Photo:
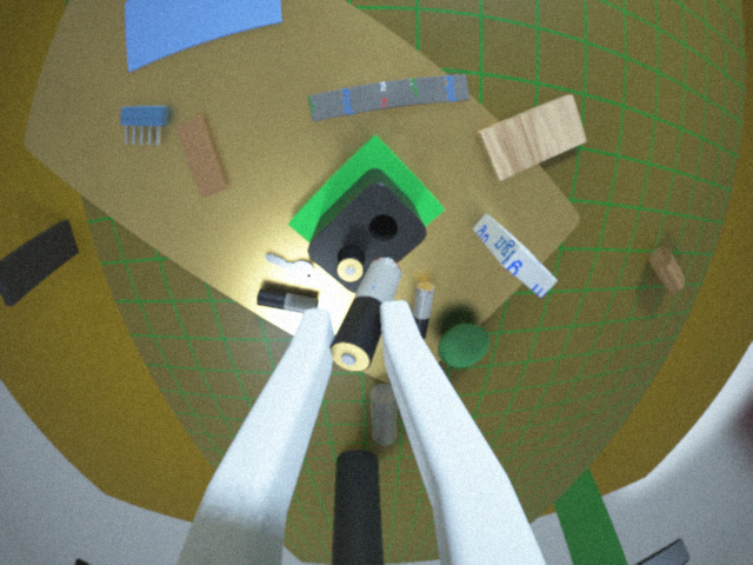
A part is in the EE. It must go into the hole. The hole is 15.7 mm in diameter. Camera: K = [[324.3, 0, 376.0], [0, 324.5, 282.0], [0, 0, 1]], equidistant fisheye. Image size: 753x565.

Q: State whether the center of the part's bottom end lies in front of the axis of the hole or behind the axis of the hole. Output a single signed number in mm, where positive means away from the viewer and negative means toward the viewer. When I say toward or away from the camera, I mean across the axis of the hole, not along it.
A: 4
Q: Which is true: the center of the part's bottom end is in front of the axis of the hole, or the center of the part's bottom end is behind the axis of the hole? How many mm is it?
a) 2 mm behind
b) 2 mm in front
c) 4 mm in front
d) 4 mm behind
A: d
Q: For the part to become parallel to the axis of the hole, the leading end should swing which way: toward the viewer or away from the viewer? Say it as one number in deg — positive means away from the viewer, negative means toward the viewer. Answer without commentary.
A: 4
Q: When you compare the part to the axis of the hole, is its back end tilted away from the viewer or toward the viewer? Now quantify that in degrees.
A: away, 4°
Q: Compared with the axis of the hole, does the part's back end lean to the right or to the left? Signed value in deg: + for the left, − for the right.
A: 17
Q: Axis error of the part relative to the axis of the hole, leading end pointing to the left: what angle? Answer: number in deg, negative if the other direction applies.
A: -17
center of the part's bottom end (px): (385, 271)
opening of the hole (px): (383, 228)
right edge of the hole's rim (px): (397, 226)
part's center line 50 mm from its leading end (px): (349, 357)
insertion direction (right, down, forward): [-0.03, -0.50, 0.87]
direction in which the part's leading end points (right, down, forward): [0.25, -0.57, 0.78]
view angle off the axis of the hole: 21°
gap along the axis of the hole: 41 mm
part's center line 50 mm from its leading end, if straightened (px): (395, 349)
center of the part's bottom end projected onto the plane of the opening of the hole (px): (381, 235)
